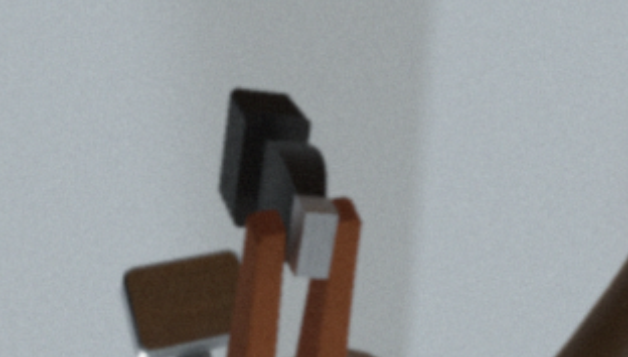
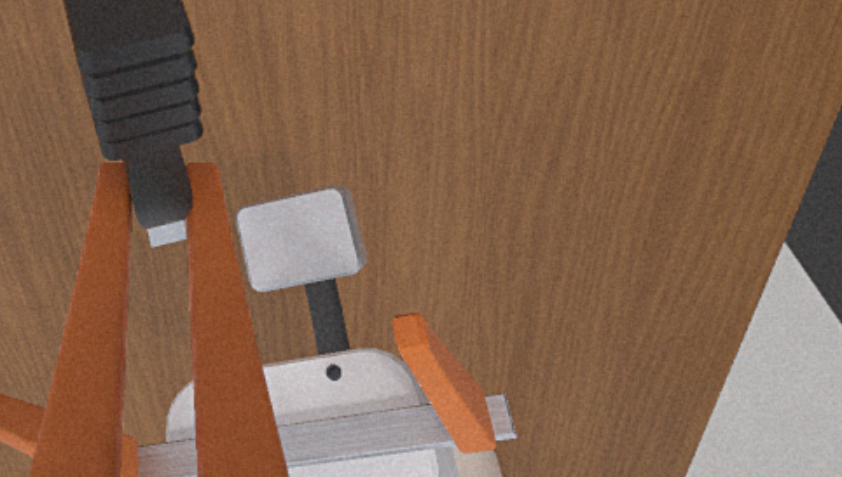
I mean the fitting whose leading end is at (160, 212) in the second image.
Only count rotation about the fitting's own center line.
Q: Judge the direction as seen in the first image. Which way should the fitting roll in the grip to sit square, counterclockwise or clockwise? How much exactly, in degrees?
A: counterclockwise, 13.1 deg

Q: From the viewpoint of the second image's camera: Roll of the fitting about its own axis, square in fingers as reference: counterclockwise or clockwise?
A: counterclockwise

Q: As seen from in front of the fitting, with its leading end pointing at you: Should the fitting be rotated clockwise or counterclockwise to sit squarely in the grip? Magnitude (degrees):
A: counterclockwise, 13.1 deg

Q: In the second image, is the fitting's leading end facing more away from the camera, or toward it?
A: away

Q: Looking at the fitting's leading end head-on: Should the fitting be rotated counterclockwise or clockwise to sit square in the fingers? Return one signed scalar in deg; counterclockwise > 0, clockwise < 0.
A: 13.1

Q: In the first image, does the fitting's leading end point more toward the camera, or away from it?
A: toward
